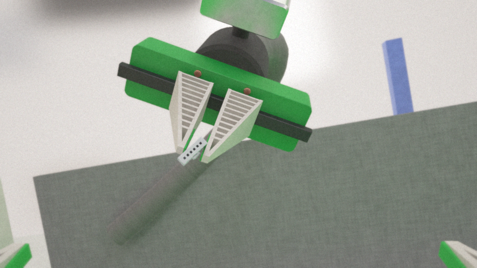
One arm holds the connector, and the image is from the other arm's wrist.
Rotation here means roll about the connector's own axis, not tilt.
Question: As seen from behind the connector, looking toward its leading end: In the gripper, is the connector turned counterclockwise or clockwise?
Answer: counterclockwise
